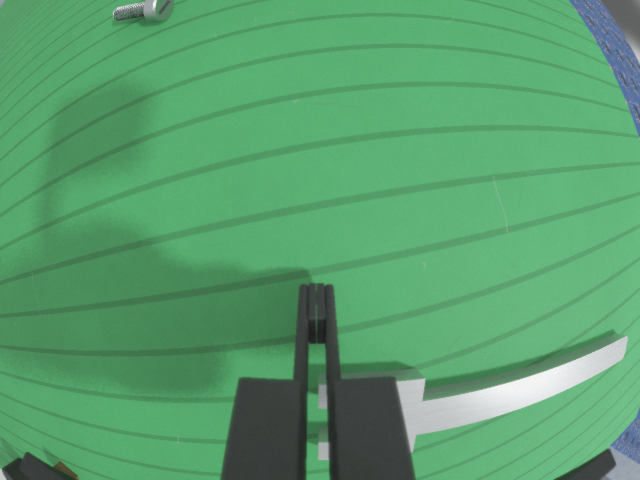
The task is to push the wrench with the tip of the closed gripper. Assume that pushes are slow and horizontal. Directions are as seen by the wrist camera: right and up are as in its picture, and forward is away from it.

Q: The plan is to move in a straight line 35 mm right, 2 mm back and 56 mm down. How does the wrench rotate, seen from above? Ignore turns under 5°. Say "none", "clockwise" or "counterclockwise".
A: counterclockwise

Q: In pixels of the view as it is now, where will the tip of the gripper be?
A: (401, 424)
